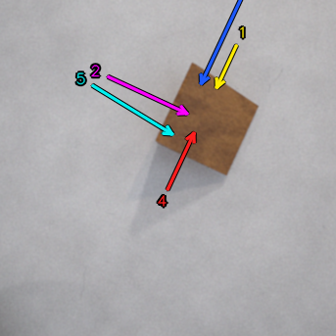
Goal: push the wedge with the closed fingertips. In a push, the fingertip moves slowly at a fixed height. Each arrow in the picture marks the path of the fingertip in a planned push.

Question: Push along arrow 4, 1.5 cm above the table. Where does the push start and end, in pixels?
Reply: From (167, 189) to (193, 133)

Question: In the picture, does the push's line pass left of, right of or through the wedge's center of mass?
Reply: Through it

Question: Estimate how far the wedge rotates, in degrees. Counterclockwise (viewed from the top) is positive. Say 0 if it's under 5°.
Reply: 0
